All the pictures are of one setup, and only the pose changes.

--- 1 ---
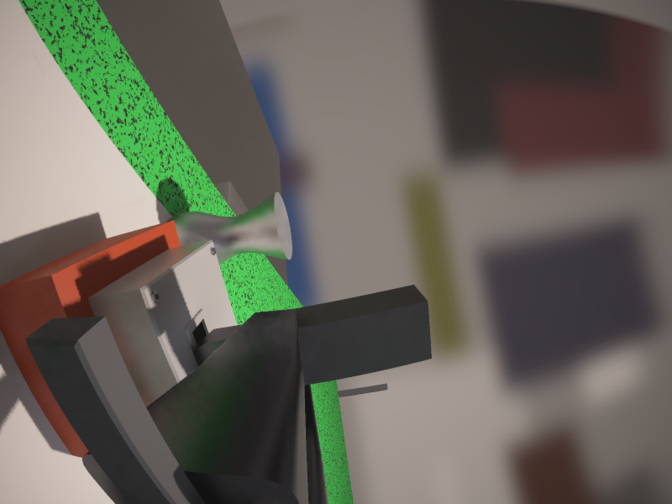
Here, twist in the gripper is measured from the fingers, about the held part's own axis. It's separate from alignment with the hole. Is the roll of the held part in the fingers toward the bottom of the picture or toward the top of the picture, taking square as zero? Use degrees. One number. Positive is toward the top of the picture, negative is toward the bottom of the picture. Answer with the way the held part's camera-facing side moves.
2.2

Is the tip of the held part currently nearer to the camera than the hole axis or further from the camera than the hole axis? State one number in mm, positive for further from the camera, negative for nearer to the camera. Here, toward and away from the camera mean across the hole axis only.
-8.5

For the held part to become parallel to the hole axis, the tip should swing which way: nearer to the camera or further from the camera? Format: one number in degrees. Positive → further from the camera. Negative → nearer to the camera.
4.0

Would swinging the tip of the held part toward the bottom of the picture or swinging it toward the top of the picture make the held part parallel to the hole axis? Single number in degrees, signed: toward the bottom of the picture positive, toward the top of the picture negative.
-2.2
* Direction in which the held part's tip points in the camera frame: [-0.98, 0.19, -0.01]

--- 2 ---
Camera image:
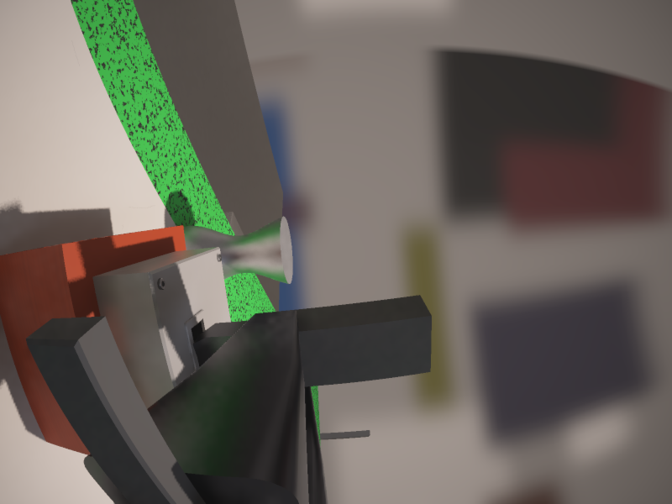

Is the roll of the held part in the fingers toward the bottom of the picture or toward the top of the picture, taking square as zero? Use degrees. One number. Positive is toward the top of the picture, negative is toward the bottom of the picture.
0.0

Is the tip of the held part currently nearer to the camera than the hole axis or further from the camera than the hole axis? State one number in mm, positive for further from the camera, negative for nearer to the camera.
-4.9

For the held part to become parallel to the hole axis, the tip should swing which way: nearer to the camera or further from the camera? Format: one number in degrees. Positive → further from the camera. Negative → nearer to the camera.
-0.9

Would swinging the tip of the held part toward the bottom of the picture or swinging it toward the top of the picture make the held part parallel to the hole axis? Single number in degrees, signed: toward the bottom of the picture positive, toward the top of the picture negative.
-1.6
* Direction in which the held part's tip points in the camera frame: [-0.99, 0.12, 0.05]

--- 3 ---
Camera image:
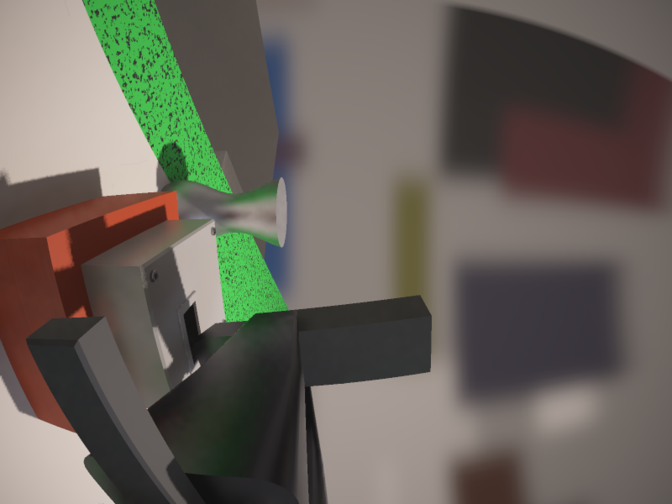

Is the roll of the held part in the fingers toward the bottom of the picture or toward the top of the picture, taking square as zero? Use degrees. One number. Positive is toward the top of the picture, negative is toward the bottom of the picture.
0.0

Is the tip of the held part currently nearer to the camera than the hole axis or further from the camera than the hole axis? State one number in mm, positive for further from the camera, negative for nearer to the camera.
-0.7

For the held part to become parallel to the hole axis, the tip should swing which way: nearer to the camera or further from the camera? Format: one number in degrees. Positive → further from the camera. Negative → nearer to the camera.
-4.0

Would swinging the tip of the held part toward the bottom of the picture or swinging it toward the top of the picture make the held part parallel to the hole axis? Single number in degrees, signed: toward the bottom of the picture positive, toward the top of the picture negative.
-6.2
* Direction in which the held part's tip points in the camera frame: [-0.99, 0.12, 0.05]

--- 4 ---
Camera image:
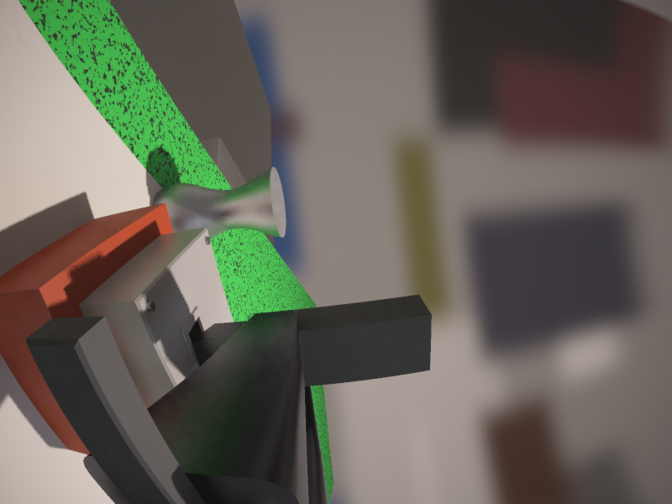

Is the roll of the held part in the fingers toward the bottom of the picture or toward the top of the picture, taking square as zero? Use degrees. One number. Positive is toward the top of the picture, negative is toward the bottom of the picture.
0.0

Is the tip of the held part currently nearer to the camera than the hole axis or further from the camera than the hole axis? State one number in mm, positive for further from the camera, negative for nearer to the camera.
-4.5

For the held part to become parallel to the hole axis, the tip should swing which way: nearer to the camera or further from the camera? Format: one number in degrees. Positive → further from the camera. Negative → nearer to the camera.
1.8

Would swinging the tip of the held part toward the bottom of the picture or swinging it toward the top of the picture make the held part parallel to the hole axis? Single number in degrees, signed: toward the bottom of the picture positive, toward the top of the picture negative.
-0.5
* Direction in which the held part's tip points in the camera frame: [-0.99, 0.12, 0.01]

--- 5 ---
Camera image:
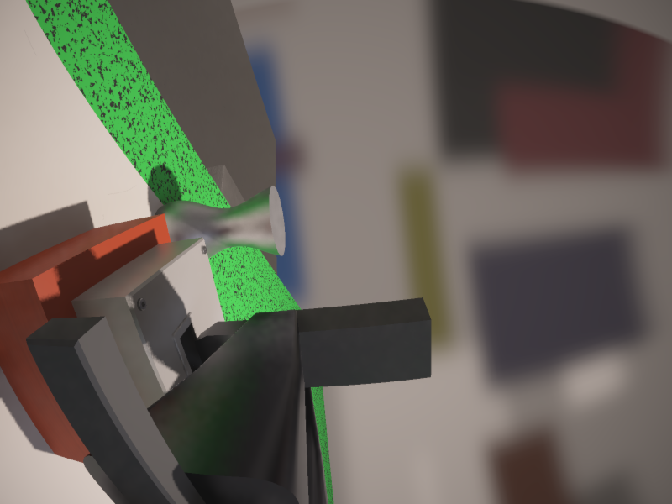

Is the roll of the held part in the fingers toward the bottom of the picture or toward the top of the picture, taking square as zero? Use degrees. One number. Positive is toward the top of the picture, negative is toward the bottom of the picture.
0.0

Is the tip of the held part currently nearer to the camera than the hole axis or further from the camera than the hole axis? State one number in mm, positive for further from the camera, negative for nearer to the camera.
2.6

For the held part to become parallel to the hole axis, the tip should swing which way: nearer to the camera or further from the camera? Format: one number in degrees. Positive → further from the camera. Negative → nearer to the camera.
-4.2

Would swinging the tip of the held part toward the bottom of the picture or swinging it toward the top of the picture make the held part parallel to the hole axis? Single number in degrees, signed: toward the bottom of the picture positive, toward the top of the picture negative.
1.6
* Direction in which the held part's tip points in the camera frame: [-0.99, 0.11, 0.12]

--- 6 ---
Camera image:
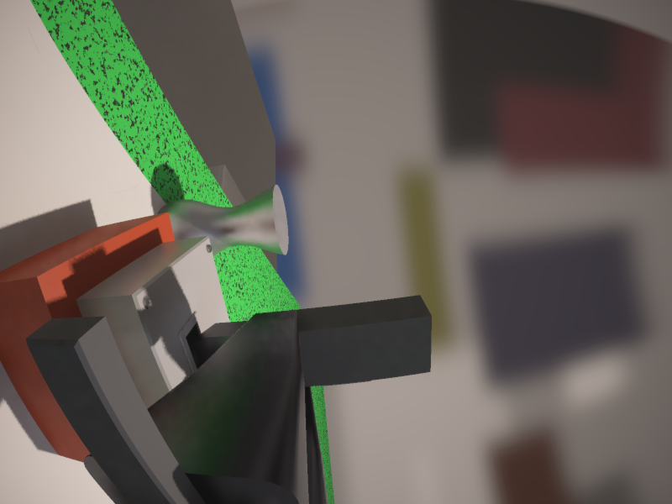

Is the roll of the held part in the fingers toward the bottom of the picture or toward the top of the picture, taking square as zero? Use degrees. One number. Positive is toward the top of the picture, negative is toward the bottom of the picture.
0.0

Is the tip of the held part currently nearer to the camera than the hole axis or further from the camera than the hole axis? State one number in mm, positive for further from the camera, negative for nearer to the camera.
0.0

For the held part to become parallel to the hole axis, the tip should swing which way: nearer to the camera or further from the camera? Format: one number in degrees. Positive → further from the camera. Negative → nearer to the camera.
0.0

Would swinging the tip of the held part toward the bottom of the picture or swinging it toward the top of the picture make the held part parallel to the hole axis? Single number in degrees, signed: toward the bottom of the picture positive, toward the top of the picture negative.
0.0
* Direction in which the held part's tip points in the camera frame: [-0.99, 0.12, 0.05]

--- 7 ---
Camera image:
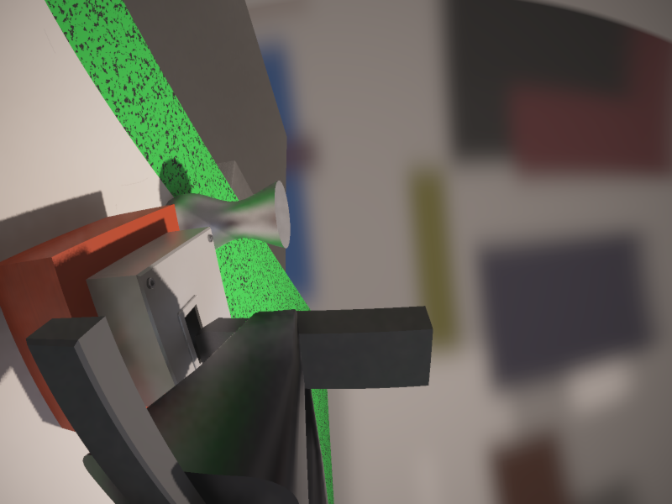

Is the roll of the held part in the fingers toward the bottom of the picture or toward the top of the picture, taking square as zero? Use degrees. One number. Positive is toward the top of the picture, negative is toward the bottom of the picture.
0.1

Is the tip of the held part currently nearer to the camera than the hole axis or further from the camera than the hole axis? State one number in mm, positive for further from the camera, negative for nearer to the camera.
-8.2

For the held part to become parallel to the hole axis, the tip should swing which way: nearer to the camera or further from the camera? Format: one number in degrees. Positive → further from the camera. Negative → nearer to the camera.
-2.1

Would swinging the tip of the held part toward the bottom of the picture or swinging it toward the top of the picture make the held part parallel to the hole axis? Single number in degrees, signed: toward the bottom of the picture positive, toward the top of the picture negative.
3.1
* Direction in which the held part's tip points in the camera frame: [-0.99, 0.05, 0.12]

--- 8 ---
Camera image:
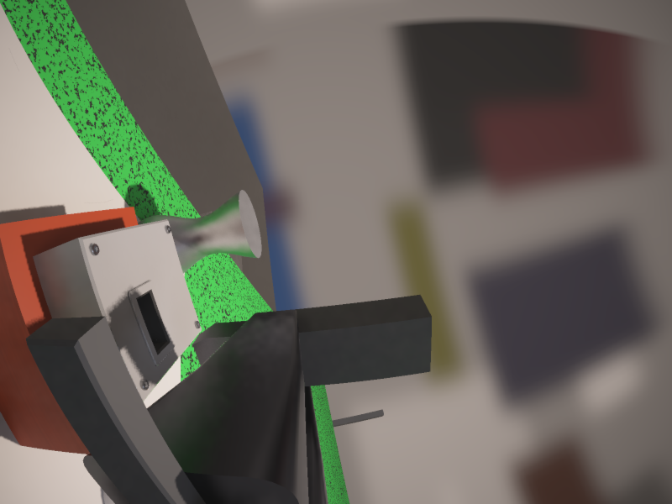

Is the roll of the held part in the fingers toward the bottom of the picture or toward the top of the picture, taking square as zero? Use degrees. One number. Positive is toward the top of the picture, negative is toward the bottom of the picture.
-2.0

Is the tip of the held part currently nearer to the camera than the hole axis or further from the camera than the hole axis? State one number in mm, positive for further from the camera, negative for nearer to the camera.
10.5

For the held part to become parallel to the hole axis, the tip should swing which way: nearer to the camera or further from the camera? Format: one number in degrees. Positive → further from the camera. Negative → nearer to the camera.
-0.8

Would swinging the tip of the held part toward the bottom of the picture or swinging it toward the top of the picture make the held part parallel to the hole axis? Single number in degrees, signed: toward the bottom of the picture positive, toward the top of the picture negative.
6.8
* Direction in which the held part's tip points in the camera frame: [-0.99, 0.12, 0.05]
